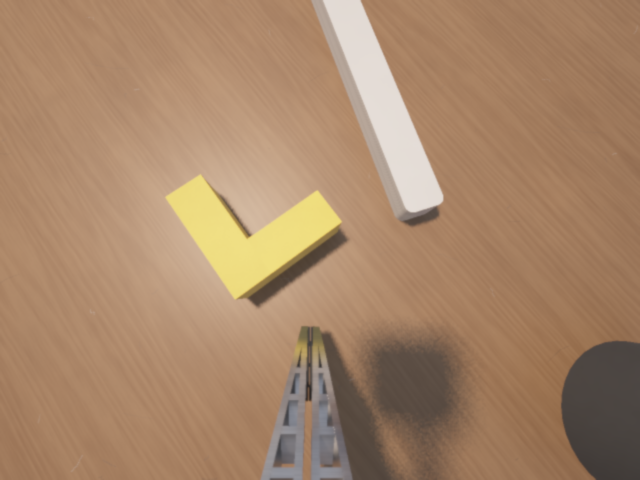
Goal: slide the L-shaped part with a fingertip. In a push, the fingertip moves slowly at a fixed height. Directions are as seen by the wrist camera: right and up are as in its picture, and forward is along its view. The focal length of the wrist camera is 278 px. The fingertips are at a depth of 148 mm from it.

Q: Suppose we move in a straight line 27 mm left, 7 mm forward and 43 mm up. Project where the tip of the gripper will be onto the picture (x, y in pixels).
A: (262, 255)

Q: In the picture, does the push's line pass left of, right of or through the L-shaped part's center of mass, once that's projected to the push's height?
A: Through it

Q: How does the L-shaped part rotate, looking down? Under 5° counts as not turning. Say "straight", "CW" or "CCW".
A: straight
